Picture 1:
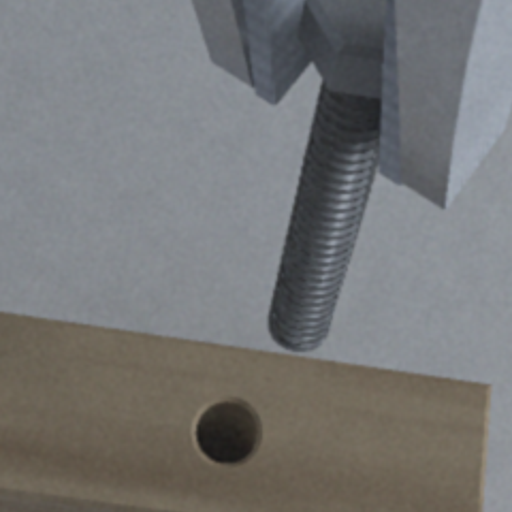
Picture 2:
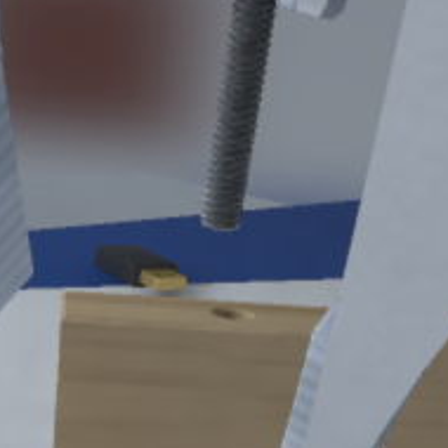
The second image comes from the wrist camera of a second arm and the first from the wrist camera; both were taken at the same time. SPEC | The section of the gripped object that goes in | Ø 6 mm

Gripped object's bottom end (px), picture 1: (297, 326)
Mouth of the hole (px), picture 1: (227, 431)
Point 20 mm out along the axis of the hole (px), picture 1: (243, 388)
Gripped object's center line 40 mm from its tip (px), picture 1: (373, 35)
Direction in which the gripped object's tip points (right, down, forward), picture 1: [-0.16, 0.65, 0.74]
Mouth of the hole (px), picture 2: (232, 313)
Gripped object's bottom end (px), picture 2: (220, 222)
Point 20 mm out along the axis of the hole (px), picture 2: (246, 186)
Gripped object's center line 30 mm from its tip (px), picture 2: (252, 18)
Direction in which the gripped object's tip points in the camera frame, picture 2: [-0.10, 0.82, 0.56]
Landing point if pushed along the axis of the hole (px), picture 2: (210, 324)
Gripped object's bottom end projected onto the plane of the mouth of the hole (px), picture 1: (280, 364)

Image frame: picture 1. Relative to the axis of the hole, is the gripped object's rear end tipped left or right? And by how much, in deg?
Right, 1°

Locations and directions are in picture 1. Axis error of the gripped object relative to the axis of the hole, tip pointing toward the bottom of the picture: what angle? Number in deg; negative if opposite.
17

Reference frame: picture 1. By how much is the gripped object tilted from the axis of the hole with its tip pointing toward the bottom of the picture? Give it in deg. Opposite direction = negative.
17

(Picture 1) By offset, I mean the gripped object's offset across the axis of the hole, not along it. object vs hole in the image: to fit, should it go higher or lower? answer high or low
low

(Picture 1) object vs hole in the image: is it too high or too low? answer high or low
high

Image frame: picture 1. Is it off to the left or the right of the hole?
right

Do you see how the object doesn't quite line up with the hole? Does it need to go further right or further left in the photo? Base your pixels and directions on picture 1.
It needs to go further left.

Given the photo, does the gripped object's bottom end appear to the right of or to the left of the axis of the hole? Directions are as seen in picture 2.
Left

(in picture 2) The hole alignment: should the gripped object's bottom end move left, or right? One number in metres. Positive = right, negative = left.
0.003

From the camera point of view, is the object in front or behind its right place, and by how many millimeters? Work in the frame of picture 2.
In front, 8 mm
